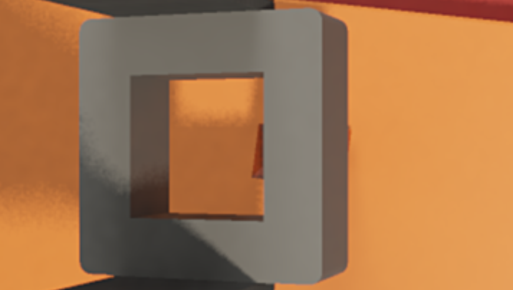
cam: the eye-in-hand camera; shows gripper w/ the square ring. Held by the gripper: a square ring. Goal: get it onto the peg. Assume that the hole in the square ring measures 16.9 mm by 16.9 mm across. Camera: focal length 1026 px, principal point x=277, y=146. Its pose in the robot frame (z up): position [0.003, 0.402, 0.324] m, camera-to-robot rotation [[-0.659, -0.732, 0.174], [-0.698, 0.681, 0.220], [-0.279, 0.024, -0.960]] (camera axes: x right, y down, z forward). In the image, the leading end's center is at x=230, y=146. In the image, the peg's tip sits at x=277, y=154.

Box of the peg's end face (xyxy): [261, 138, 293, 171]
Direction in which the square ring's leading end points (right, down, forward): [0.35, 0.00, 0.94]
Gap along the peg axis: 4 mm
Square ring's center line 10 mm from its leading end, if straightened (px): x=202, y=148
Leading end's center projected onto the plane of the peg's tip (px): x=239, y=146
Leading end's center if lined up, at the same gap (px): x=269, y=155

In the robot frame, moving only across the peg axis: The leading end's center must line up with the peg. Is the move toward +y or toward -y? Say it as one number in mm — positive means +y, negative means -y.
-3

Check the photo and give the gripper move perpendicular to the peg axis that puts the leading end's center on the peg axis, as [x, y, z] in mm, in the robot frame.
[-4.3, -2.9, 0.0]

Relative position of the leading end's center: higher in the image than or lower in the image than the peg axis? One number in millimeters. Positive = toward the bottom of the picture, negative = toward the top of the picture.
-2

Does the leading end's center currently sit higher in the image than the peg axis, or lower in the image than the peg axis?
Higher

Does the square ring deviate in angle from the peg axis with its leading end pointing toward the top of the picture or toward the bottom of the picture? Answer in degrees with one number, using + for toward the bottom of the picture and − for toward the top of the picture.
2

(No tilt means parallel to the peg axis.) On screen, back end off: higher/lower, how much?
Higher, 2°

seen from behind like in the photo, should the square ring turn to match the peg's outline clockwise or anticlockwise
clockwise

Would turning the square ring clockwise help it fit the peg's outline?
Yes.

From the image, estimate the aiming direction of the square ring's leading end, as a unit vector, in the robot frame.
[-0.07, -0.04, -1.00]

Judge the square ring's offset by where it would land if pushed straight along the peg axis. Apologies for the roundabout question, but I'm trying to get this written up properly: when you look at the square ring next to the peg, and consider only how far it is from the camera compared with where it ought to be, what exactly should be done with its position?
Move it closer to the camera

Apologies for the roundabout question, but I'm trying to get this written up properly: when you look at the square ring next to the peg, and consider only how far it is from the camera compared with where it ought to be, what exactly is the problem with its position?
It's too far from the camera

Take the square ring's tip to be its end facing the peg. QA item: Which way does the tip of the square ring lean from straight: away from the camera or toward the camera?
The tip leans 4° toward the camera.

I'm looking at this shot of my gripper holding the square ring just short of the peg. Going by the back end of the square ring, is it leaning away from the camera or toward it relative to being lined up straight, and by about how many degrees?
Away from the camera, 4°
